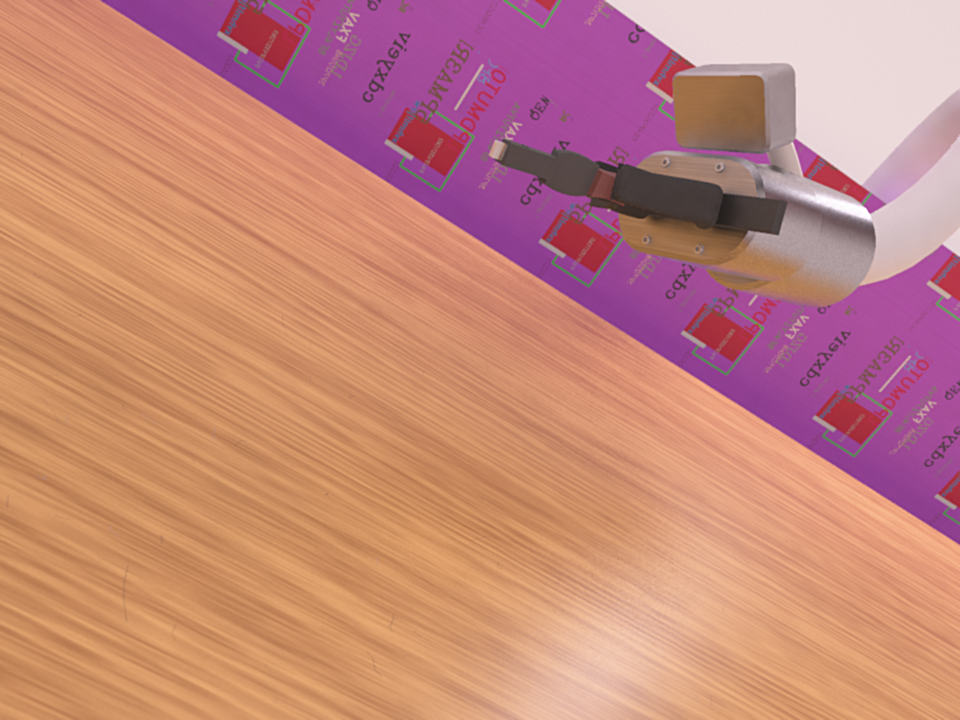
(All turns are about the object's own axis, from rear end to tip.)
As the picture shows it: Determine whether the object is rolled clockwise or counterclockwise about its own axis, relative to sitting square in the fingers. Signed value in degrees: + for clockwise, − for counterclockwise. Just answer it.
17

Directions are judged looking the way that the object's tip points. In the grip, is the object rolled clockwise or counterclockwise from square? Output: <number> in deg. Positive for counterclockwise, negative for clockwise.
17

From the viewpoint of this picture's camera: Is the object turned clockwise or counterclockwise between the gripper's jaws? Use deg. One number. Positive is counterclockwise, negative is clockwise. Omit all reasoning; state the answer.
-17

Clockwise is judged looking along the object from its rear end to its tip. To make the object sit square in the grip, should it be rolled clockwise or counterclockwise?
clockwise
